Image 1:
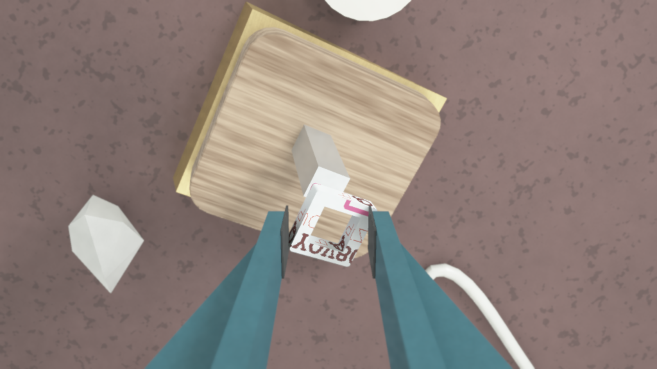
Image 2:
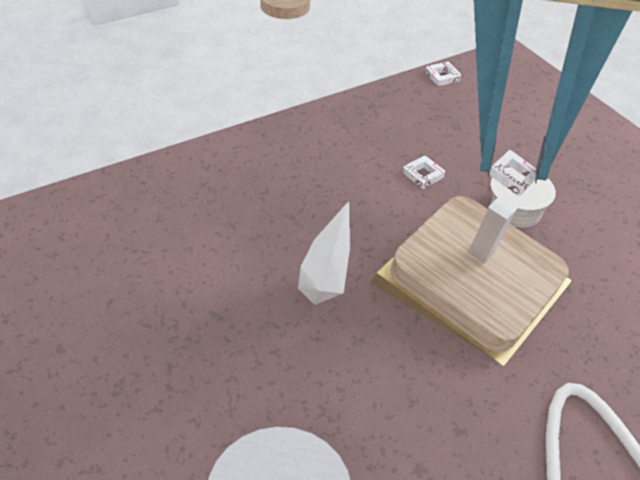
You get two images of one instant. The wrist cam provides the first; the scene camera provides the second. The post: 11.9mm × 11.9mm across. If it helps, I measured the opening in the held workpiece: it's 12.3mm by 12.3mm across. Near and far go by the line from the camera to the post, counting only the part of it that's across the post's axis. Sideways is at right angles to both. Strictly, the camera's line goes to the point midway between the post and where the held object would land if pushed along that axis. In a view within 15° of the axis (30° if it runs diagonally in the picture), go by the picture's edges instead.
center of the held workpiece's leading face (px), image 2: (511, 177)
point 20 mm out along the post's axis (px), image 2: (515, 182)
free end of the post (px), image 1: (326, 187)
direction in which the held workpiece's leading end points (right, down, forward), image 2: [-0.25, 0.61, 0.75]
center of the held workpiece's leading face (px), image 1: (328, 221)
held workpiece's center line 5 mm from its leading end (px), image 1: (333, 228)

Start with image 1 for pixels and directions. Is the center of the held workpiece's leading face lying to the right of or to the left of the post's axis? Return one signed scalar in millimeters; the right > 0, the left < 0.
-2.8

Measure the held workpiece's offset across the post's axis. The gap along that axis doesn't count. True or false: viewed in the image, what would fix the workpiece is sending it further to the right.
True

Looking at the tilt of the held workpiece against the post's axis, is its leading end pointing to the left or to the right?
left
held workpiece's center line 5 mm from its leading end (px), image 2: (516, 170)
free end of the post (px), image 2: (503, 207)
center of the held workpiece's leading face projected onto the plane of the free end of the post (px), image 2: (497, 206)
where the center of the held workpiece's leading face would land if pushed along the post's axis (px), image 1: (318, 187)
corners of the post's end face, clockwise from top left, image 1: (318, 166), (350, 178), (334, 207), (303, 196)
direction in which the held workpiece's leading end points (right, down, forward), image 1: [-0.26, -0.41, 0.88]
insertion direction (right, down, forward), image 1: [-0.16, -0.43, 0.89]
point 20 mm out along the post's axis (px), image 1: (336, 215)

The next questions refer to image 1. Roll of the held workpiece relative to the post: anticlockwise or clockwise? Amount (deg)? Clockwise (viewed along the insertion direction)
anticlockwise, 0.2 deg

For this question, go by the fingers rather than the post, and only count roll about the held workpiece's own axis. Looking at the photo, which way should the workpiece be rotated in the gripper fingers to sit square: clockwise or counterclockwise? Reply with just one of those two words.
counterclockwise
